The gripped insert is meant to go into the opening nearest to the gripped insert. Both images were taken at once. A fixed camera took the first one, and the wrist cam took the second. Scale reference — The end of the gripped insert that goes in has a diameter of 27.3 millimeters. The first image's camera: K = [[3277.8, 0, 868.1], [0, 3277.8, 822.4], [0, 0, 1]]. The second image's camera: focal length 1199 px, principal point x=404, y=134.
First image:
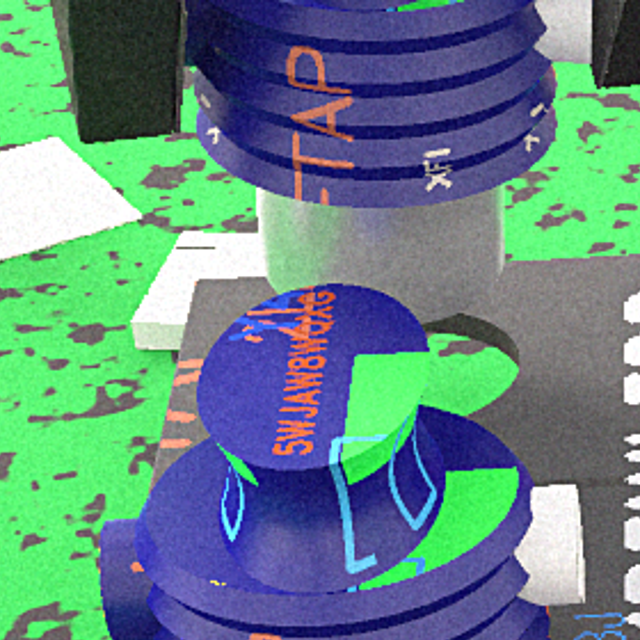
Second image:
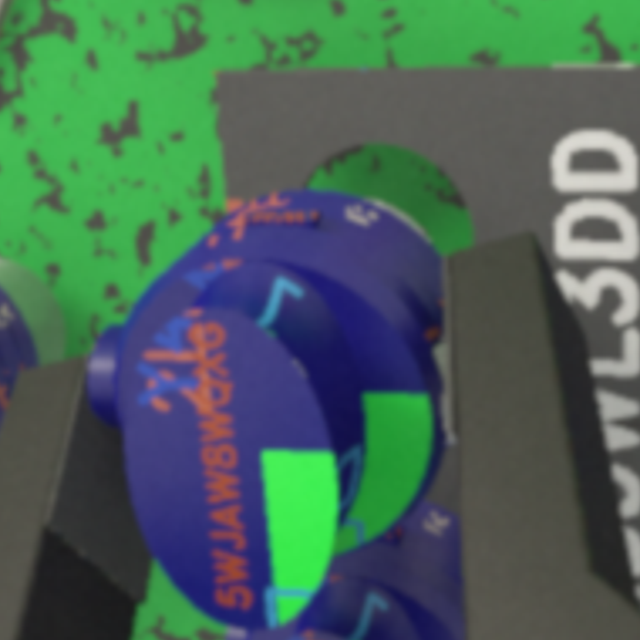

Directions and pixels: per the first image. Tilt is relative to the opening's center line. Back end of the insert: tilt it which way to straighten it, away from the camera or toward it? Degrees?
Away from the camera, 3°

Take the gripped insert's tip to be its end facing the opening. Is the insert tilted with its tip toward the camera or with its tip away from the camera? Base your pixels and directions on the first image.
It's tilted 3° with its tip away from the camera.

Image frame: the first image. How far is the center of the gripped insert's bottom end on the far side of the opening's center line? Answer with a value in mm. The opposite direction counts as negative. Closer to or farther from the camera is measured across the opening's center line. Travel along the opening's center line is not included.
-3.3

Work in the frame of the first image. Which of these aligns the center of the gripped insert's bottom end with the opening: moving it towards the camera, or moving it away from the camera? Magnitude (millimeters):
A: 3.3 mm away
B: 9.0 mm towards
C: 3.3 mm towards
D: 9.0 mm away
A

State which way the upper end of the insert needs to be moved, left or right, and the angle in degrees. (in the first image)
Left, 5 degrees

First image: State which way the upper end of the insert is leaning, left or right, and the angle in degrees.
Right, 5 degrees

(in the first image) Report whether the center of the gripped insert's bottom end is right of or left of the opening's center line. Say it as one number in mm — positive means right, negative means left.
0.2

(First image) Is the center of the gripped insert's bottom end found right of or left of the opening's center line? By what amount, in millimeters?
0.2 mm right
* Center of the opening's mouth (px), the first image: x=395, y=369
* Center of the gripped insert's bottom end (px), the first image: x=383, y=267
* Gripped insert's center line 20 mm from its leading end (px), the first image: x=377, y=106
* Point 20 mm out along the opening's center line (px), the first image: x=374, y=213
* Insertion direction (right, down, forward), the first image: [0.03, 0.79, 0.61]
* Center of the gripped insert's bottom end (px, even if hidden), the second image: x=355, y=286
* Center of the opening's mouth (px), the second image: x=381, y=235
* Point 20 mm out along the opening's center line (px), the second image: x=337, y=275
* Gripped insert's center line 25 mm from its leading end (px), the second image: x=307, y=358
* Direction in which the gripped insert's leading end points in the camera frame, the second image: [0.20, -0.23, 0.95]
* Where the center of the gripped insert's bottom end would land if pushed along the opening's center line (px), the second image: x=386, y=256
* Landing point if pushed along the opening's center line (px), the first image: x=399, y=382
